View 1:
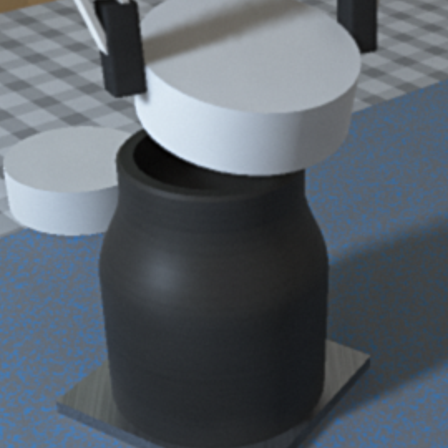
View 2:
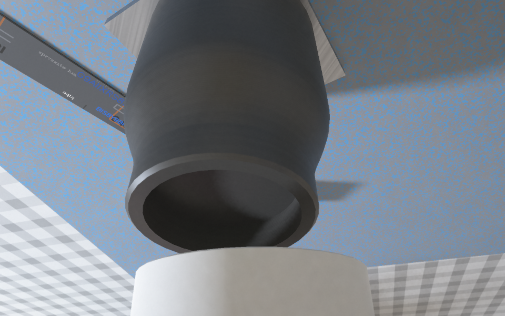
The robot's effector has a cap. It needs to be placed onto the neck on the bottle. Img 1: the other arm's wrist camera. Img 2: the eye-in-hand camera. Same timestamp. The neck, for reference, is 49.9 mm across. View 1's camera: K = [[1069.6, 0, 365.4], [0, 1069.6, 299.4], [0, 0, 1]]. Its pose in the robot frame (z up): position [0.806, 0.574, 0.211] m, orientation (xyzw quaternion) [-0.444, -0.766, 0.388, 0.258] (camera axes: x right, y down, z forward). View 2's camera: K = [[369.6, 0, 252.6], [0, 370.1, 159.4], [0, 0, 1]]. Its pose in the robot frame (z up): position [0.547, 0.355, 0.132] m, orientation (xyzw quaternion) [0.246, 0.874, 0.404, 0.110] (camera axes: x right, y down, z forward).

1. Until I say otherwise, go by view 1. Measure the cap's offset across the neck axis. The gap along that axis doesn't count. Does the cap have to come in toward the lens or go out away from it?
out
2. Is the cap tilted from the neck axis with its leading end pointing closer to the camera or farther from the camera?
farther
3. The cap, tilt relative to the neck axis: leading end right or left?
left
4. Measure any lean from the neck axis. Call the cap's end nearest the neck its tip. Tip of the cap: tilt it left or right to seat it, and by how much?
Right by 6°
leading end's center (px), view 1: (244, 108)
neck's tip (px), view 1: (211, 152)
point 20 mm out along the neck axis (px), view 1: (208, 81)
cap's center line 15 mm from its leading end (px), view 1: (249, 58)
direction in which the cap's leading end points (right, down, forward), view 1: [-0.17, 0.70, 0.70]
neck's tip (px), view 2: (223, 219)
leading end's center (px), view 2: (252, 276)
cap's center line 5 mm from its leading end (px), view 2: (252, 297)
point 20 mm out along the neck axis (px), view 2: (218, 296)
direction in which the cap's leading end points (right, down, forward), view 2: [-0.02, -0.88, 0.47]
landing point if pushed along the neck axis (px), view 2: (251, 228)
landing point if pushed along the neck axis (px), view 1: (244, 154)
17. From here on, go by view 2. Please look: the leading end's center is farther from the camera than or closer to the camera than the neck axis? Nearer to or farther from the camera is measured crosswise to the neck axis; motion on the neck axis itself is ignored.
farther
